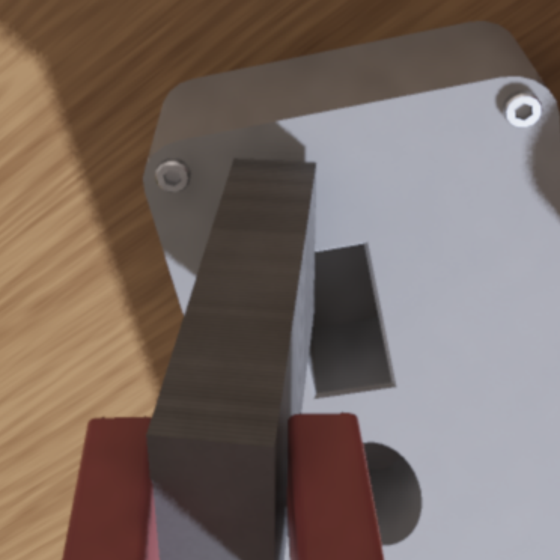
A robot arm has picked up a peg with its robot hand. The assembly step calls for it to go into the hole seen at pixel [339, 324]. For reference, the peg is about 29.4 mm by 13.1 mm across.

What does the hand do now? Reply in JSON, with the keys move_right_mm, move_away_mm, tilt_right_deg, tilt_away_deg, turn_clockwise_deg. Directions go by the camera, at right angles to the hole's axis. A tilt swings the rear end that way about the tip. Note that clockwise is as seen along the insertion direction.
{"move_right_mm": 10.1, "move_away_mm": 18.7, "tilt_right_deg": 6, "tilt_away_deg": -1, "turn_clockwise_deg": -12}
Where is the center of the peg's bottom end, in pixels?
(275, 238)
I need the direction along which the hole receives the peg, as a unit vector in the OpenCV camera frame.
[0.06, -0.46, 0.89]
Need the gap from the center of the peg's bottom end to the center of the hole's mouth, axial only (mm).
1.1
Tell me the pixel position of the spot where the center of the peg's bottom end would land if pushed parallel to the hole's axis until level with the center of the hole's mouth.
(275, 235)
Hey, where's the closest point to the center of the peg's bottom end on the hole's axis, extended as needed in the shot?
(339, 328)
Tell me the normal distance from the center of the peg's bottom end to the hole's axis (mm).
21.2
